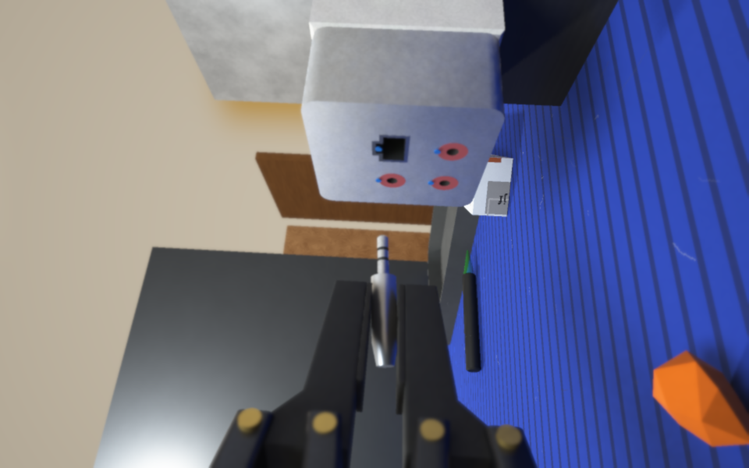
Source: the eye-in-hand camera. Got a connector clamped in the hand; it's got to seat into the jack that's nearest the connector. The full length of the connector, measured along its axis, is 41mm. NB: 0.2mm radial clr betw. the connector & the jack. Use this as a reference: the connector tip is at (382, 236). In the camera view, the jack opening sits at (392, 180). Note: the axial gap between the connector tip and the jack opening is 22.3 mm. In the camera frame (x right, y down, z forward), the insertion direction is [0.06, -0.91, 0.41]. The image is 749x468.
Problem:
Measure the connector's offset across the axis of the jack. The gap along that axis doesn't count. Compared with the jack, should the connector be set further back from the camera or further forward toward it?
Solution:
Further back
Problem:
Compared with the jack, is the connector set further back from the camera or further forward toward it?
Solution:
Further forward
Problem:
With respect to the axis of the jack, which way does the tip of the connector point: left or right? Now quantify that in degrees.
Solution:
Left, 4 degrees
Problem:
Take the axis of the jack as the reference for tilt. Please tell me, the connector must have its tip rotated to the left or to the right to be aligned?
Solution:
To the right.
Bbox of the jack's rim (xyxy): [386, 177, 397, 183]
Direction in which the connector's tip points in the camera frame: [-0.01, -0.91, 0.42]
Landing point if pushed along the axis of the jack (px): (386, 177)
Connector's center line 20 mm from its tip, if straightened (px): (379, 296)
